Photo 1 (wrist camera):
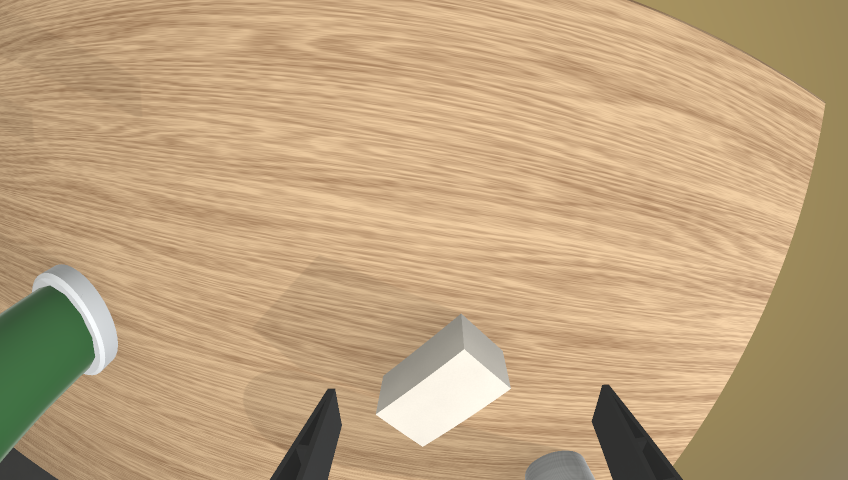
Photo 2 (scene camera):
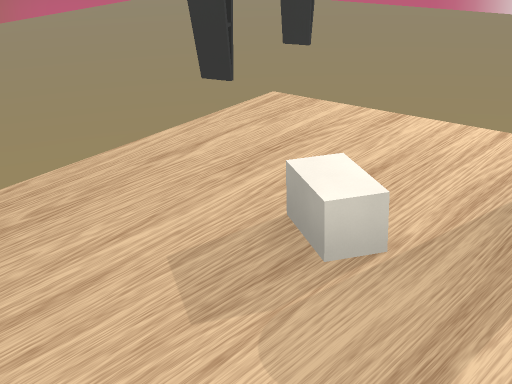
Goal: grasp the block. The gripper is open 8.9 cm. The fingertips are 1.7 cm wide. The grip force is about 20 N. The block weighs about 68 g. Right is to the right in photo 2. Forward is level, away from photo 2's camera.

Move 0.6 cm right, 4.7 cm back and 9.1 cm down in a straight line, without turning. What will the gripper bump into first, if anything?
The block
